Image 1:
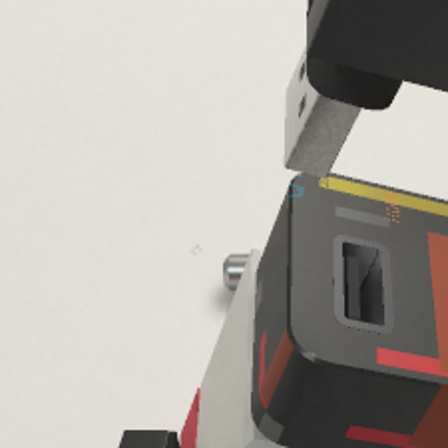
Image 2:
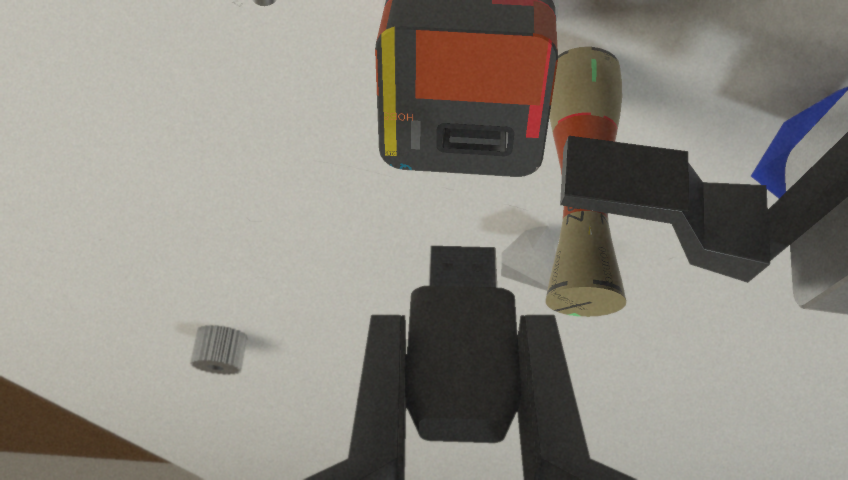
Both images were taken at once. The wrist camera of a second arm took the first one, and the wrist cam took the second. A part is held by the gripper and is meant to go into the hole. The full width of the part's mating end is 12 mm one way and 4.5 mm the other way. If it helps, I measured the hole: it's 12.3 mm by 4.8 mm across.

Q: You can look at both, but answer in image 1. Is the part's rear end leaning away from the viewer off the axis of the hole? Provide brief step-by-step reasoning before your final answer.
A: If it were straight, the part would be seen about 53° from end-on
It's seen about 51° from end-on
Its rear end leans 53 - 51 = 2° toward the viewer, so its leading end points away from the viewer
Answer: No

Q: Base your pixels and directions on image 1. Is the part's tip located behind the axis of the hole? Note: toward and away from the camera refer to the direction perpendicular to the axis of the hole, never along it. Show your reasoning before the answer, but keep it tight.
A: Image 1: leading end at (305, 134), hole at (363, 283)
Image 2: leading end at (462, 254), hole at (474, 139)
Let g be the gap along the axis, d the offset away from image 1's camera, and s the offset to the right in image 1
s ≈ -12.1 mm
In image 1 it looks 11.2 mm out along the axis: 0.74 g + 0.68 d + 0.04 s = 11.2
In image 2 it looks -0.9 mm across the axis (right is positive): -0.96 d + 0.29 s = -0.9
Solving: g = 18.3 mm, d = -2.7 mm
Answer: No

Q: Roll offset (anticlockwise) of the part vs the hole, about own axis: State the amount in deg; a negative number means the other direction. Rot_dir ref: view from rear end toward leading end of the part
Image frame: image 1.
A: 1

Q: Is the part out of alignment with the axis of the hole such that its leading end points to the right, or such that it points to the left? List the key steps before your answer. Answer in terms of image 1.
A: Leading end at (305, 134)
10 mm back along its center line: (339, 62)
If it were straight, that would be at (334, 57)
The difference has a component of 6.2 px to the right
At about 10.42 px/mm, that's 6.2 / 10.42 = 0.6 mm
Its rear end leans asin(0.6 / 10) = 3° that way, so its leading end points to the left
Answer: Left

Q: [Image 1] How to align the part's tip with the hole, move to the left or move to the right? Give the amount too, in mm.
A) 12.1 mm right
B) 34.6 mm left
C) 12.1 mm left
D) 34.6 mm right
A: A
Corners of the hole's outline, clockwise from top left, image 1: (342, 241), (380, 250), (384, 326), (344, 318)
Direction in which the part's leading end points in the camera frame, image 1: [-0.41, 0.60, 0.69]
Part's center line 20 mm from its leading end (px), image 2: (462, 337)
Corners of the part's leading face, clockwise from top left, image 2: (430, 244), (495, 246), (494, 263), (429, 262)
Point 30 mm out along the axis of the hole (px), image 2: (467, 254)
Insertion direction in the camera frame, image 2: [0.08, -0.71, 0.70]
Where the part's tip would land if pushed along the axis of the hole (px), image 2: (467, 188)
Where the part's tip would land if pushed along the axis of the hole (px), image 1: (258, 255)

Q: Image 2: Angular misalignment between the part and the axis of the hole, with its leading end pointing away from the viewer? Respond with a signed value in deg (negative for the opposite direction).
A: 3

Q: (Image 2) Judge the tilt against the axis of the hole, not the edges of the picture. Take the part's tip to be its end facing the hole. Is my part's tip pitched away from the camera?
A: Yes.

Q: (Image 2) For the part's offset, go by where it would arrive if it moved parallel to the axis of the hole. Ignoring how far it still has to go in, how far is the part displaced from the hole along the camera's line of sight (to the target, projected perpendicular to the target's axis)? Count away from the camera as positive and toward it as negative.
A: +12.3 mm

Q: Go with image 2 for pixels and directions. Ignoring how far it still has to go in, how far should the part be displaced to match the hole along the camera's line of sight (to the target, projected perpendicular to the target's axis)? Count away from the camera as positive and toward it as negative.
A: -12.3 mm
